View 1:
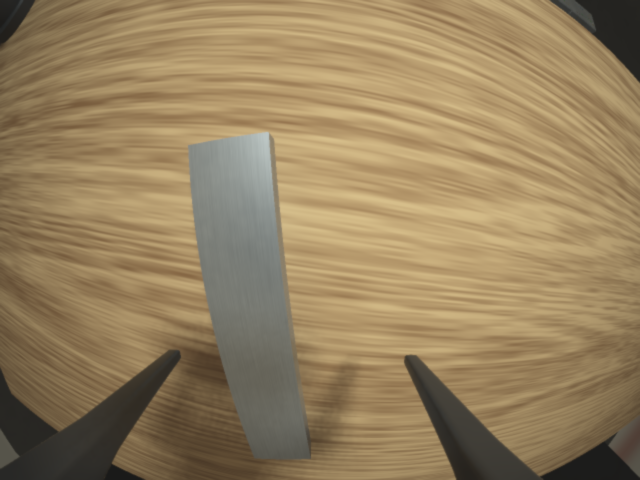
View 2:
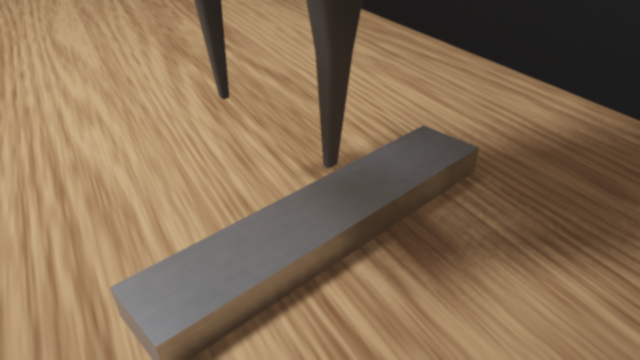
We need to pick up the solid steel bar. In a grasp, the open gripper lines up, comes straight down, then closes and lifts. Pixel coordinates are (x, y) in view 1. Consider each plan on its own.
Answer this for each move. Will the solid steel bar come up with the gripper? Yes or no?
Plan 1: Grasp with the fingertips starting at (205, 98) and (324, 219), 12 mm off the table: No
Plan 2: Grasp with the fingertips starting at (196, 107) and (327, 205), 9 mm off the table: No
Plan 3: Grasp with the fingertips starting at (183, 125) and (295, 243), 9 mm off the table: No
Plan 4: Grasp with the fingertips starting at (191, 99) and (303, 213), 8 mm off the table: No
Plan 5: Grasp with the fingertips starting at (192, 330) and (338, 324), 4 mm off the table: Yes
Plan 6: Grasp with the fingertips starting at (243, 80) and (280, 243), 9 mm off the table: No
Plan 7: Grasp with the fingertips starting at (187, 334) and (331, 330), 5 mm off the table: Yes
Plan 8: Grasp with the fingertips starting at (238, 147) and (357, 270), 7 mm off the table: No
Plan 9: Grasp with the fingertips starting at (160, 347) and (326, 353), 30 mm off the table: No
